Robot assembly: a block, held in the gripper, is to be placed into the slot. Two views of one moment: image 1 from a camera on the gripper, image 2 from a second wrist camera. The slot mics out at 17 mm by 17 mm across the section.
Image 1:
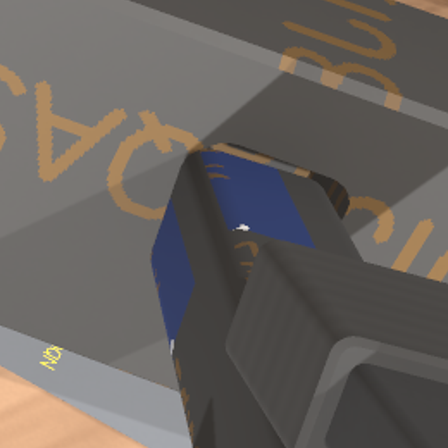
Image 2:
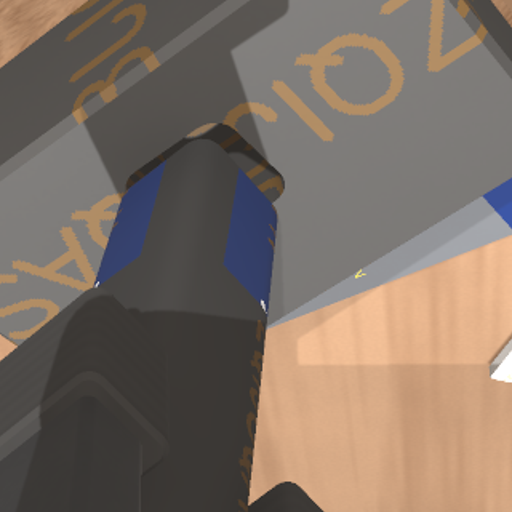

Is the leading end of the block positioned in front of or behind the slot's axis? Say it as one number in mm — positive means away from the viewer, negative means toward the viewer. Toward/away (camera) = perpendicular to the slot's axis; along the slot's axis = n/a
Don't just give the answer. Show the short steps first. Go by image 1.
Image 1: tip at (237, 229), slot at (253, 217)
Image 2: tip at (199, 209), slot at (205, 186)
Let g be the gap along the axis, d the offset away from image 1's camera, and s the offset to the right in image 1
s ≈ -1.7 mm
In image 1 it looks 1.4 mm out along the axis: 0.61 g + 0.79 d + 0.01 s = 1.4
In image 2 it looks -1.4 mm across the axis (right is positive): 0.78 d + 0.62 s = -1.4
Solving: g = 2.9 mm, d = -0.4 mm
Answer: -0.4
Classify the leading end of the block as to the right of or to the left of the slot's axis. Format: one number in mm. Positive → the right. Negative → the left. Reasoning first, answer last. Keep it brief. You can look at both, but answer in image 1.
Tip at (237, 229), slot at (253, 217)
Gap along the axis ≈ 2.8 mm
Pushed straight in, it lands at (237, 214)
Its miss has a component of 16.0 px to the left
Scale that way ≈ 9.32 px/mm
Offset = 16.0 / 9.32 = 1.7 mm
Answer: -1.7
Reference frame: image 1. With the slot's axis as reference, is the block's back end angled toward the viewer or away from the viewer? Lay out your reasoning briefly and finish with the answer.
Tip at (237, 229)
10 mm back along its center line: (249, 262)
If it were straight, that would be at (237, 288)
The difference has a component of 23.7 px toward the viewer
At about 7.46 px/mm, that's 23.7 / 7.46 = 3.2 mm
Its back end leans asin(3.2 / 10) = 19° that way, so its tip points away from the viewer
Answer: toward
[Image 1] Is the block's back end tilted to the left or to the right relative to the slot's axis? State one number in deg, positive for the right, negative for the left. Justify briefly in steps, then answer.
Tip at (237, 229)
10 mm back along its center line: (249, 262)
If it were straight, that would be at (237, 288)
The difference has a component of 12.6 px to the right
At about 9.89 px/mm, that's 12.6 / 9.89 = 1.3 mm
Its back end leans asin(1.3 / 10) = 7° that way, so its tip points to the left
Answer: 7
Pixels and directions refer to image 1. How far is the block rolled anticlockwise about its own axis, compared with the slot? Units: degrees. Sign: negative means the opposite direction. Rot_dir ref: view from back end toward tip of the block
3
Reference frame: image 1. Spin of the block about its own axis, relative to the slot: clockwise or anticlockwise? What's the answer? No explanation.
anticlockwise
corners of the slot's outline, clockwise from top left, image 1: (209, 134), (360, 188), (295, 297), (152, 245)
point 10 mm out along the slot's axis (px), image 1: (254, 275)
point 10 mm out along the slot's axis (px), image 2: (215, 238)
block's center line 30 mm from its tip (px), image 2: (174, 327)
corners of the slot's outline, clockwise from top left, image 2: (114, 185), (218, 113), (295, 188), (194, 253)
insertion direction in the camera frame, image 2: [-0.11, -0.71, 0.69]
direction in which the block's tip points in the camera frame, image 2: [0.12, -0.50, 0.86]
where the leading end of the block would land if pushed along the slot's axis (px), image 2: (196, 195)
